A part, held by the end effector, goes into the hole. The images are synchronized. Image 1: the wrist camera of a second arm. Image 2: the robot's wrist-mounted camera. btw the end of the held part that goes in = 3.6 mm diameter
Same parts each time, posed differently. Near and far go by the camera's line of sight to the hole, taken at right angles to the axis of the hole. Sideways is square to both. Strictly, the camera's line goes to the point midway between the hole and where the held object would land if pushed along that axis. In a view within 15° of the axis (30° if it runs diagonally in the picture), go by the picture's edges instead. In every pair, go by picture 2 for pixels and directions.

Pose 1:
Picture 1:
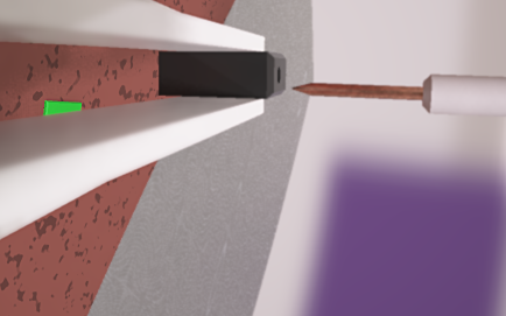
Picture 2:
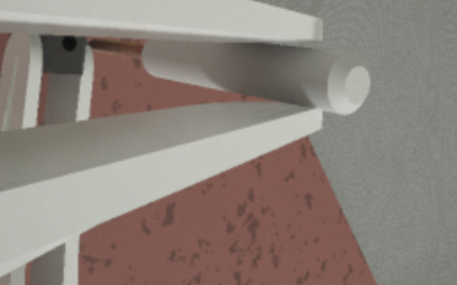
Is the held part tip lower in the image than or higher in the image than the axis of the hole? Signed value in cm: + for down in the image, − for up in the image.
+0.02
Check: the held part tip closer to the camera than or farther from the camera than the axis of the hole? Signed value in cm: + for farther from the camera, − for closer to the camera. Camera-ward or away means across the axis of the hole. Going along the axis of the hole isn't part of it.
+0.36
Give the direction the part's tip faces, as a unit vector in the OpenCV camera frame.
[-0.69, -0.11, 0.72]

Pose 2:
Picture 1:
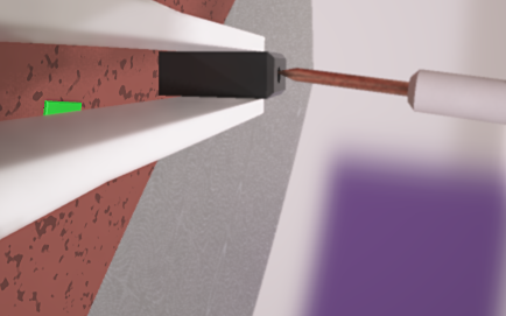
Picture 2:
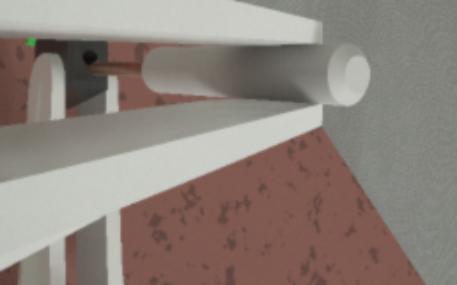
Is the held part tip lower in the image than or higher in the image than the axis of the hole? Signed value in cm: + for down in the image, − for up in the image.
+0.20
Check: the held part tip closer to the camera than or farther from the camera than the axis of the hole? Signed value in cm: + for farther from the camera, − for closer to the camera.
-0.25
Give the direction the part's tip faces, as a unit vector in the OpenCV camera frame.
[-0.69, -0.02, 0.73]

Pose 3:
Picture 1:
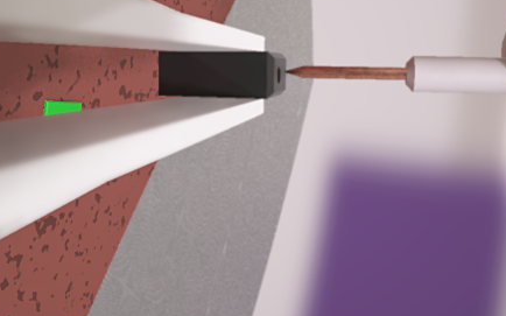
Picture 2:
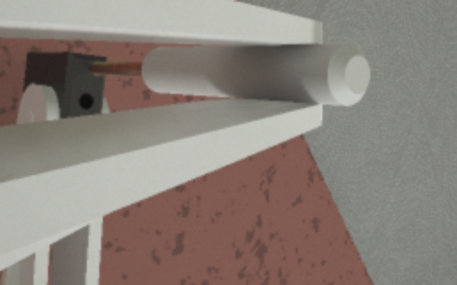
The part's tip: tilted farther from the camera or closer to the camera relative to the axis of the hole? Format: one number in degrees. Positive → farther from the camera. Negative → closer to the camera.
0.0
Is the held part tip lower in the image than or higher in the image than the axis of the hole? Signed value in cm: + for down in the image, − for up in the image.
-0.91
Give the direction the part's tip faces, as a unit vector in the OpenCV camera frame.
[-0.69, -0.02, 0.73]

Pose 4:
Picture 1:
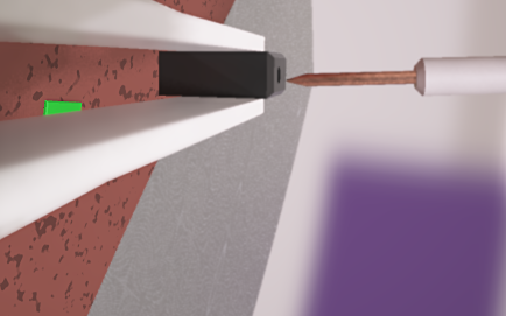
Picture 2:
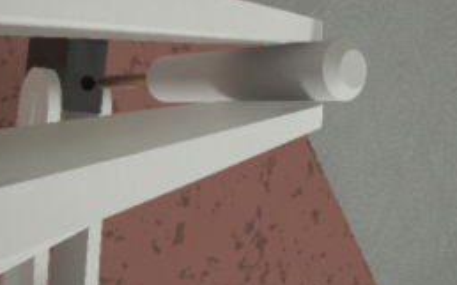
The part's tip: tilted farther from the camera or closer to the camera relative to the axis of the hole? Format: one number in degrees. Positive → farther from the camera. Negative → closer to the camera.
+2.4
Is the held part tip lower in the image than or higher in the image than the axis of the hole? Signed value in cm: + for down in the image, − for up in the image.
-0.02
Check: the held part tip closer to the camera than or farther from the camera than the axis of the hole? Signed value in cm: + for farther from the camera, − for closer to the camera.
+0.15
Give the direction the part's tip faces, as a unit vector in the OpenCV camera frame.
[-0.66, 0.03, 0.75]
